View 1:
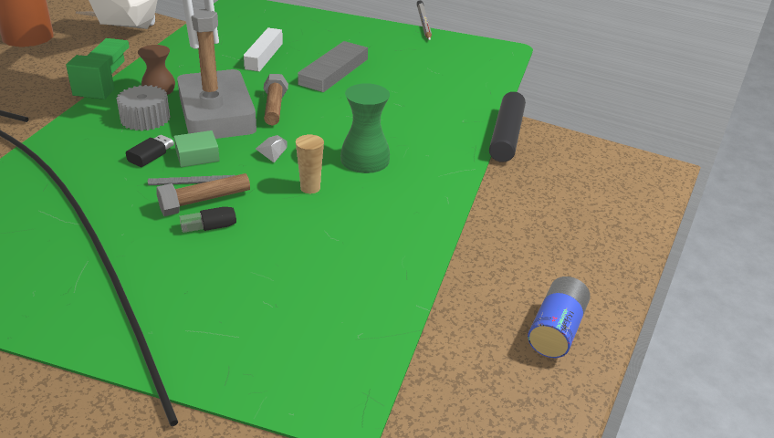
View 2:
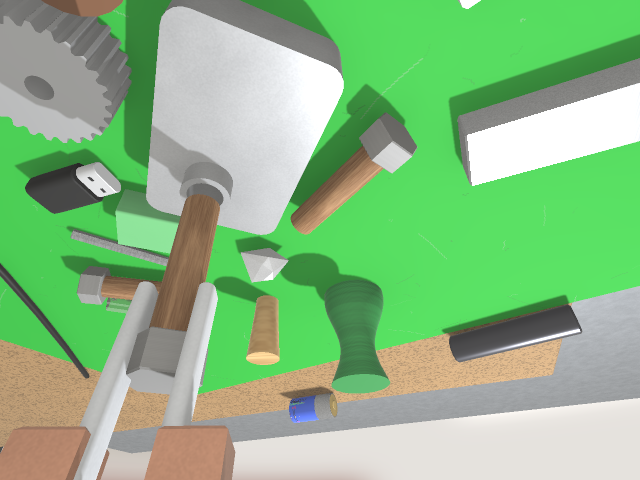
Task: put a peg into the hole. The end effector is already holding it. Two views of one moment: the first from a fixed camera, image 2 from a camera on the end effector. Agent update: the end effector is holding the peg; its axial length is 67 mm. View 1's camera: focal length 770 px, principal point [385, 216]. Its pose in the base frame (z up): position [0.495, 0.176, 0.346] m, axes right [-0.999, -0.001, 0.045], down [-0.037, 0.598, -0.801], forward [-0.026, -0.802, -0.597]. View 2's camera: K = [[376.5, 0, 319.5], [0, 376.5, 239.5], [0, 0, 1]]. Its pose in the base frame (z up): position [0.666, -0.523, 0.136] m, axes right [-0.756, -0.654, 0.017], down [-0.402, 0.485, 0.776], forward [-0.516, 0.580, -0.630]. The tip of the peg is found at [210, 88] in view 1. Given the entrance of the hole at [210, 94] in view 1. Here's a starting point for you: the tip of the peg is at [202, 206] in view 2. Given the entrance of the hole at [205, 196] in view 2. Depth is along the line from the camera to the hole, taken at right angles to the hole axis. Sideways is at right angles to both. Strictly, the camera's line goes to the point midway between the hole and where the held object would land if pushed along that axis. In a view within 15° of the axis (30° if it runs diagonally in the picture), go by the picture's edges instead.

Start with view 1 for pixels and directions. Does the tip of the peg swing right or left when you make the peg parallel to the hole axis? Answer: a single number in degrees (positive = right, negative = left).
0
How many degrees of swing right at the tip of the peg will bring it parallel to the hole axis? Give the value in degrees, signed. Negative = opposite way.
0
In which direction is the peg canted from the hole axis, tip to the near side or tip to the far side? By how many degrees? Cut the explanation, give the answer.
0°
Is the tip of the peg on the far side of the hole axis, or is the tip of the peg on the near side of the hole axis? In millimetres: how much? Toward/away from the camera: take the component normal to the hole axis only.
Far side, 0.1 mm
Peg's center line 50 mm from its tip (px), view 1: [204, 33]
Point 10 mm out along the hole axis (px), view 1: [209, 83]
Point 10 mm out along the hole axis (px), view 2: [200, 215]
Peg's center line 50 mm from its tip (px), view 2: [173, 326]
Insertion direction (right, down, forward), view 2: [-0.02, -0.78, 0.63]
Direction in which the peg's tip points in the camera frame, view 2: [-0.02, -0.78, 0.63]
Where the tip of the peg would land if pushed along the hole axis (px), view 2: [205, 196]
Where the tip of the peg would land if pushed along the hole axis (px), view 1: [210, 94]
